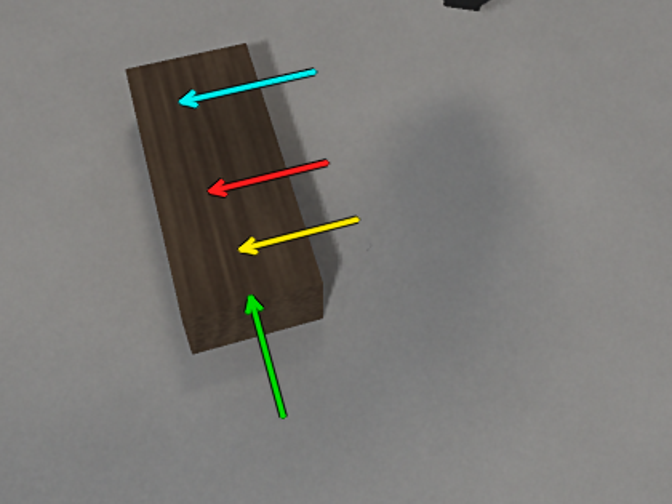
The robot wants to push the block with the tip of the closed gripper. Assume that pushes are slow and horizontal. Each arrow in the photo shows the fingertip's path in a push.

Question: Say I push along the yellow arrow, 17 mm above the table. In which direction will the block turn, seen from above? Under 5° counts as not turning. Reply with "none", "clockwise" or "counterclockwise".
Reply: clockwise

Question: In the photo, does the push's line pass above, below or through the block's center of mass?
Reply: Below it

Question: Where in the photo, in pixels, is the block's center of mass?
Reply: (220, 189)

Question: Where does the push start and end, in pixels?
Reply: From (356, 219) to (241, 249)
